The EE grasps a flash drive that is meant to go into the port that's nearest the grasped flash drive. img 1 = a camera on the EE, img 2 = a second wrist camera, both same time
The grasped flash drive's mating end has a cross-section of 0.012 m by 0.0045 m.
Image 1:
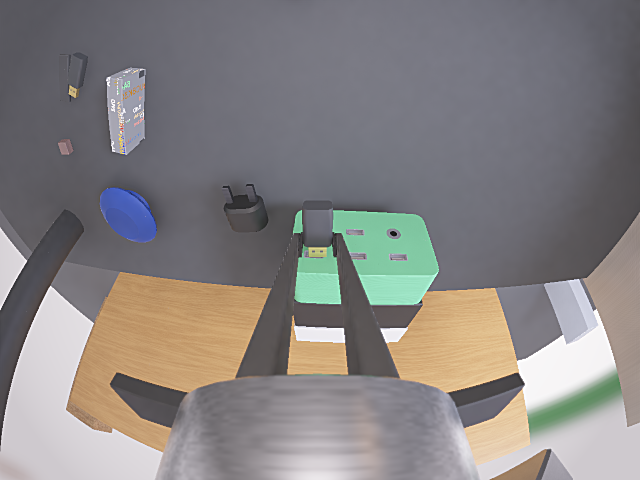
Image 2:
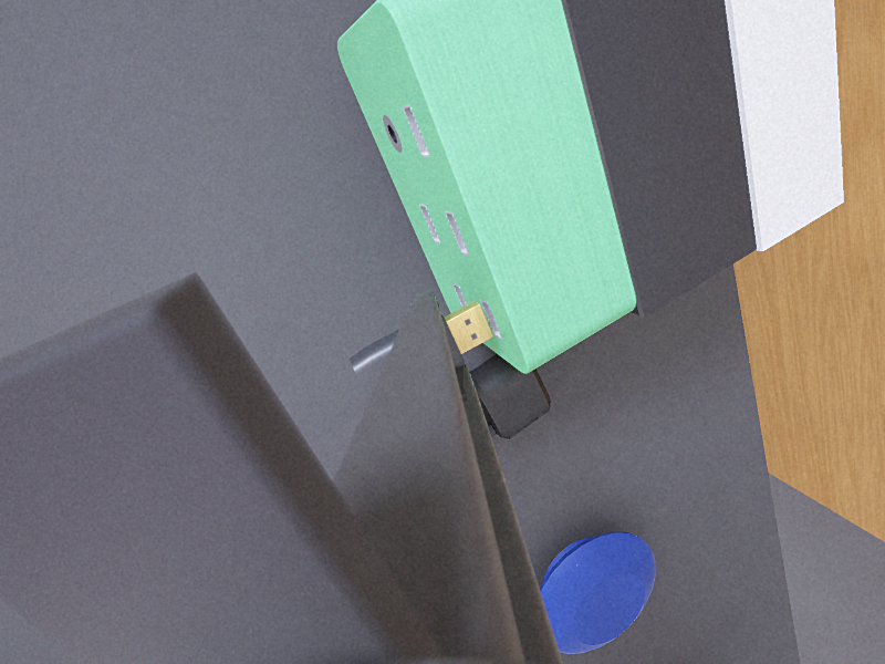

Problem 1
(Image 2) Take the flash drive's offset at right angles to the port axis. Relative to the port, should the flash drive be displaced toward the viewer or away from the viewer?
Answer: Away from the viewer
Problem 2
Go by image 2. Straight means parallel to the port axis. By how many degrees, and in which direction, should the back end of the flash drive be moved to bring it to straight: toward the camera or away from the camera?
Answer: 3°, toward the camera
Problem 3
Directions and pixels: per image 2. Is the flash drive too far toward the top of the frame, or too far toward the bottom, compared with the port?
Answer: Too far toward the top
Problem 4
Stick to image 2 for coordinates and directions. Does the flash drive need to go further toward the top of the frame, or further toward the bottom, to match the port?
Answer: Further toward the bottom
